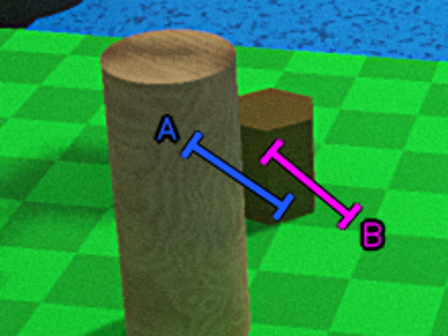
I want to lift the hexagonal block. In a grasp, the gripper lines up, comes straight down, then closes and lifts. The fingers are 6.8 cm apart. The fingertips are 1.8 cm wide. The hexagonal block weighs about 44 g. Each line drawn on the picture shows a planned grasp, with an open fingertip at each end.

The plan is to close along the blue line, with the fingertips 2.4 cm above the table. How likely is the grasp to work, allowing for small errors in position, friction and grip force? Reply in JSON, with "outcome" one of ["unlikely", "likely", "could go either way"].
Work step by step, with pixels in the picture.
Open fingertips: (191, 144) and (283, 206)
Way in: clear.
The fingers overlap it by 2.0 cm from their tips.
They only catch its edge, so the first finger pushes it aside.
Answer: {"outcome": "unlikely"}
